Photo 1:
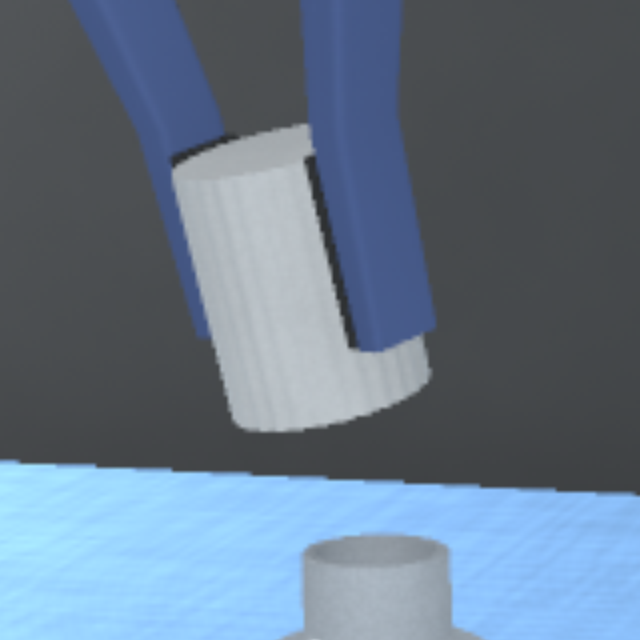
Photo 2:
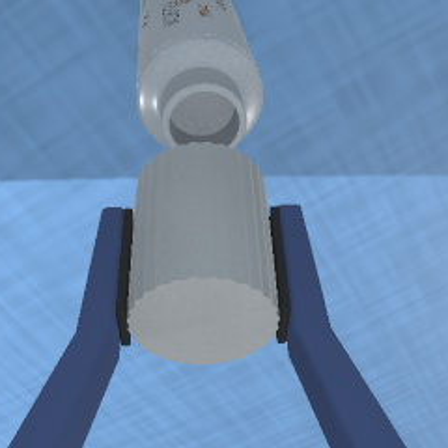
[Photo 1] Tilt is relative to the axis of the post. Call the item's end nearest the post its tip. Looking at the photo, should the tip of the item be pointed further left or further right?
It should be pointed further left.

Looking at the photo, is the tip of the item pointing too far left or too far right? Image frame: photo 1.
It's pointing too far right.

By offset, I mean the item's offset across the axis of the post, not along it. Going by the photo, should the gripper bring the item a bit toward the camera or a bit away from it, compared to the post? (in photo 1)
A bit away from the camera, 1 mm.

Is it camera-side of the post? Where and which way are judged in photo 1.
Yes.

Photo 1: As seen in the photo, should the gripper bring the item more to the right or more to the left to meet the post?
It should bring it more to the right.

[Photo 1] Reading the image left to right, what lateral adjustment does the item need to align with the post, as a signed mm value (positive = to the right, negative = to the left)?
+5 mm

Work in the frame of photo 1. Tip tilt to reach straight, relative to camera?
5.6° toward the camera.

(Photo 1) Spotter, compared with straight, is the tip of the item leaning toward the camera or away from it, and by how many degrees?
Away from the camera, 5.6°
